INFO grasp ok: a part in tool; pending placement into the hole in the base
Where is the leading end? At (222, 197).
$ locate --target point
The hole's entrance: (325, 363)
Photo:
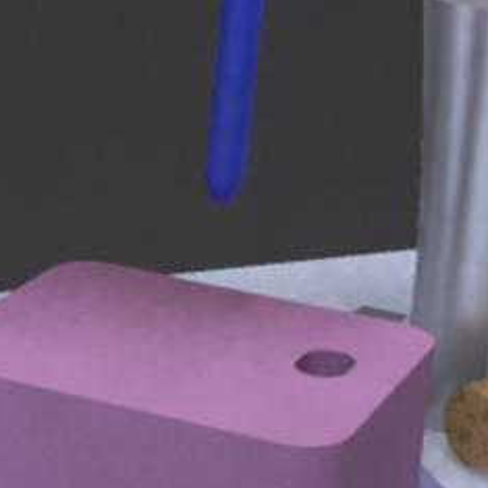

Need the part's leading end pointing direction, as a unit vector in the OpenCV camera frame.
[-0.07, 0.97, 0.25]
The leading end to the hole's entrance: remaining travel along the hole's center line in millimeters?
22.7 mm
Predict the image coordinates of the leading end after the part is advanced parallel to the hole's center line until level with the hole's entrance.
(212, 326)
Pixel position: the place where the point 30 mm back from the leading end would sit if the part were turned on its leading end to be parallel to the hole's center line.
(236, 19)
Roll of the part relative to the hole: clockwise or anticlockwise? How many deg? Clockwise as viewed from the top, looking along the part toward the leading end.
anticlockwise, 1 degree
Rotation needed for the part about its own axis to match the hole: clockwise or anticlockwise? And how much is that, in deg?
clockwise, 1 degree
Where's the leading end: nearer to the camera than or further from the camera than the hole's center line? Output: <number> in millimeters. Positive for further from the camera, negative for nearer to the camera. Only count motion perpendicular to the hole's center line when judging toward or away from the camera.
12.4
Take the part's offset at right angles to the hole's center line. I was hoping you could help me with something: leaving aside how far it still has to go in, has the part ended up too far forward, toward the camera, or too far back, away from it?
back
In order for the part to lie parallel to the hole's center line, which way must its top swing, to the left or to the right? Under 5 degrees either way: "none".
none
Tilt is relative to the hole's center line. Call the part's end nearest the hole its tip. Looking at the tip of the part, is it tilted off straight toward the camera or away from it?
Toward
